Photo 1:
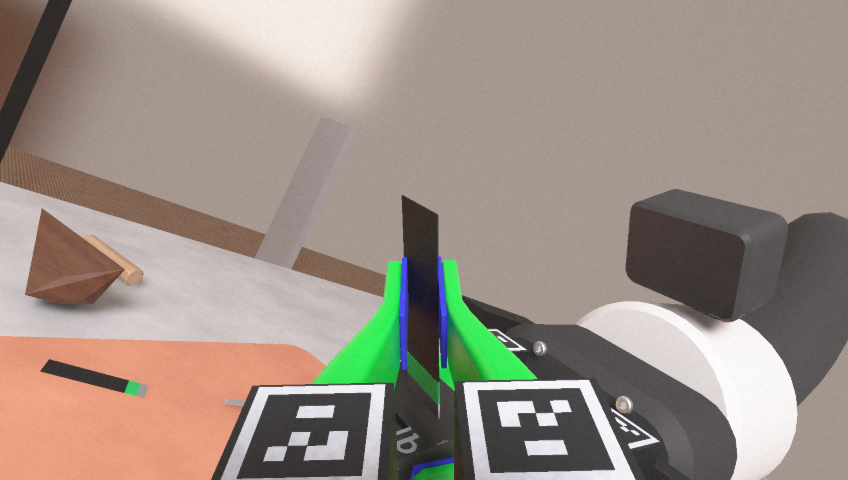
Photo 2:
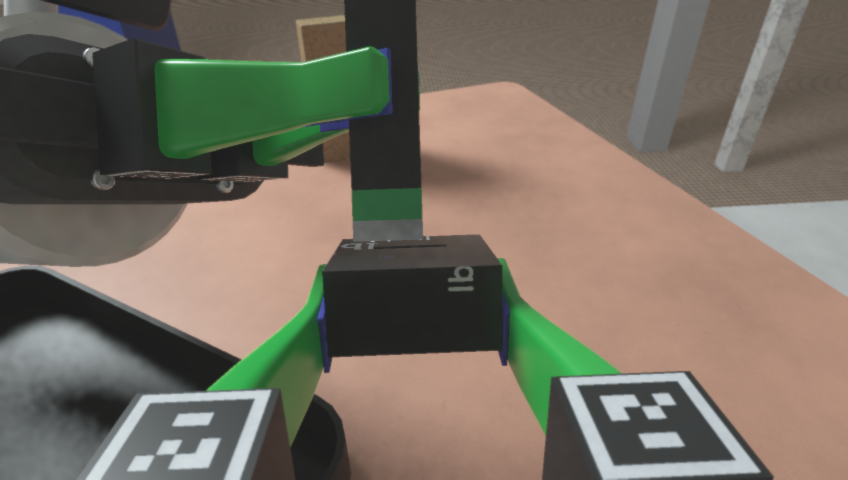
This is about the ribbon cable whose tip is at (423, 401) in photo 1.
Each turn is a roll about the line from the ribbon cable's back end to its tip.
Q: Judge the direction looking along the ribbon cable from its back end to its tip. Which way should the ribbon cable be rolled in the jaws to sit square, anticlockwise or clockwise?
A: clockwise
